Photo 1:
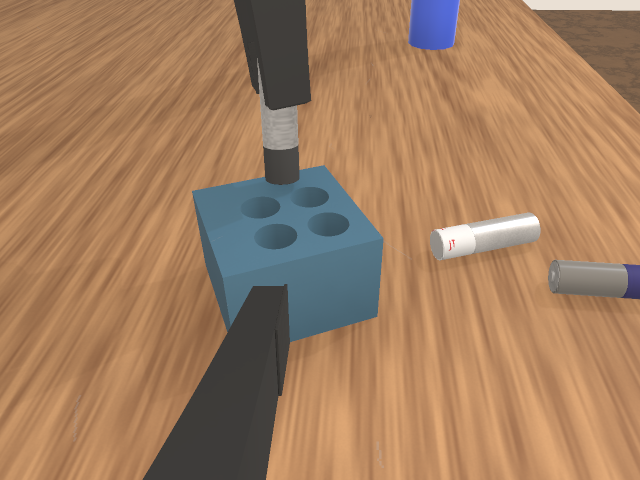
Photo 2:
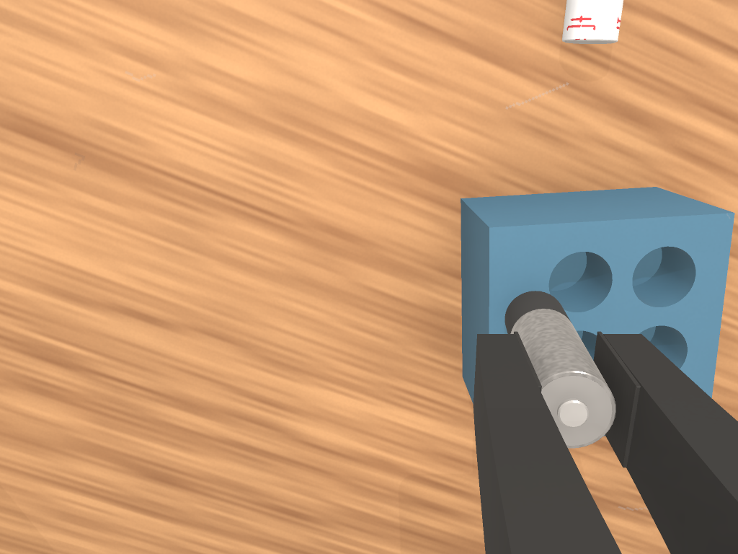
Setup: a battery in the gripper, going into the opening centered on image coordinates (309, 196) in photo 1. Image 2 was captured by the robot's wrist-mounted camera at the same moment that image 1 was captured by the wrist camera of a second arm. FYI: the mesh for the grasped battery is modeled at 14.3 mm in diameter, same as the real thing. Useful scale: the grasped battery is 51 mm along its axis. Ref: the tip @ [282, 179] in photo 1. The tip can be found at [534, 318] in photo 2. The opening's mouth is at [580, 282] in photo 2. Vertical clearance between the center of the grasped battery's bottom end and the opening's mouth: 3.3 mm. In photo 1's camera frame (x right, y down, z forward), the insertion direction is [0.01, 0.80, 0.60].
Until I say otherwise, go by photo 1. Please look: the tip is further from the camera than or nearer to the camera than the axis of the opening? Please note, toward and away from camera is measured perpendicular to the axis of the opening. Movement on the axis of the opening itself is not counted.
further

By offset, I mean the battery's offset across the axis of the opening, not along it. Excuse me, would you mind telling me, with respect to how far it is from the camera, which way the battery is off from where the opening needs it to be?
Too far from the camera

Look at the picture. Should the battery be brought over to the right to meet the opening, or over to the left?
right

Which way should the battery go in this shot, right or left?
It should go right.

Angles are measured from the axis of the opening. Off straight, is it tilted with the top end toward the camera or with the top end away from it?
Top away
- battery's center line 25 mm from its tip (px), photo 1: [279, 119]
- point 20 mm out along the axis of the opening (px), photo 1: [308, 152]
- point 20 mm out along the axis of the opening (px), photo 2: [613, 310]
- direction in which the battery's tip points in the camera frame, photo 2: [0.13, -0.25, 0.96]
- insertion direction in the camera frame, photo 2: [-0.03, -0.30, 0.95]
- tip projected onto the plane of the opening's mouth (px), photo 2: [530, 313]
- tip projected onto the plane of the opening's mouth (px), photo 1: [282, 185]

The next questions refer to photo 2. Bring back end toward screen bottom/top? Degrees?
Toward screen bottom, 3°

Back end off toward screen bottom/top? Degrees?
Toward screen top, 3°
